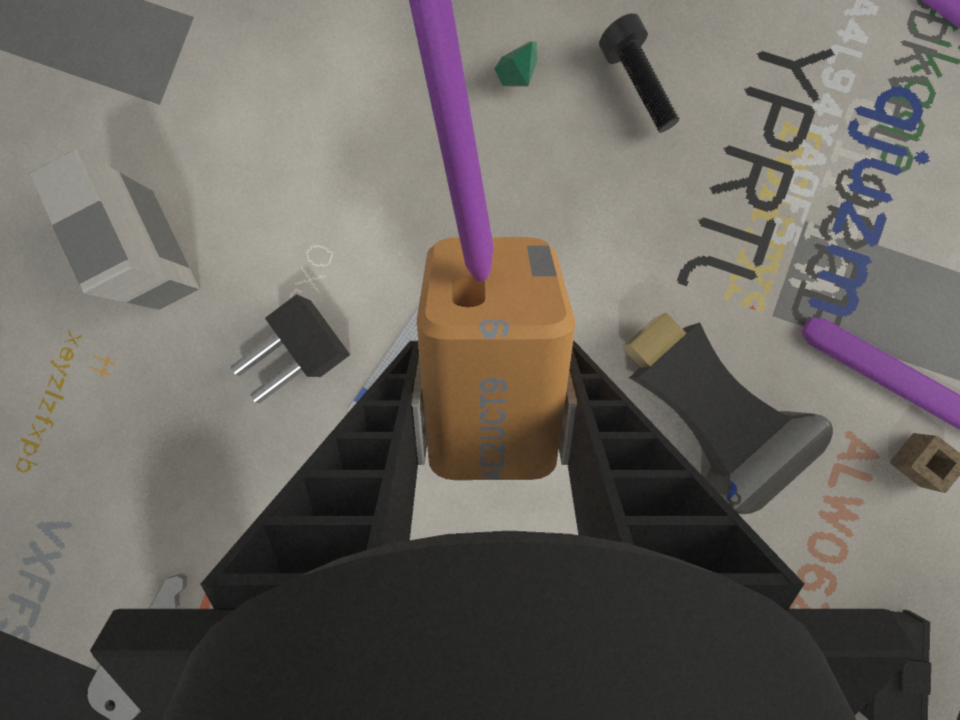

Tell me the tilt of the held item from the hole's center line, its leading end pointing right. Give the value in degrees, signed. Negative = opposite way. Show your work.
Leading end at (483, 273)
30 mm back along its center line: (451, 107)
If it were straight, that would be at (483, 103)
The difference has a component of 32.6 px left
At about 6.33 px/mm, that's 32.6 / 6.33 = 5.2 mm
Its tail end leans asin(5.2 / 30) = 10° that way, so its leading end points right
So: 10
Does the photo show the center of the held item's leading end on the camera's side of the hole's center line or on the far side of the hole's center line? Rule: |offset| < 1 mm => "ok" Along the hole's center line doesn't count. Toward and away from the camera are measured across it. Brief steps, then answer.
Leading end at (483, 273), hole at (468, 290)
Gap along the axis ≈ 1.9 mm
Pushed straight in, it lands at (483, 282)
Its miss has a component of 8.0 px away from the camera
Scale that way ≈ 2.58 px/mm
Offset = 8.0 / 2.58 = 3.1 mm
So: far side
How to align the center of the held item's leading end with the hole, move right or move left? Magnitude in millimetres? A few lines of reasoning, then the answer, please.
Leading end at (483, 273), hole at (468, 290)
Gap along the axis ≈ 1.9 mm
Pushed straight in, it lands at (483, 282)
Its miss has a component of 14.6 px right
Scale that way ≈ 5.2 px/mm
Offset = 14.6 / 5.2 = 2.8 mm
So: 2.8 mm left
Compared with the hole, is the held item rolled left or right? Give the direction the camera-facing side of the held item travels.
left
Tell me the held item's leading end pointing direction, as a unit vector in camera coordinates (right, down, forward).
[0.17, 0.78, 0.61]
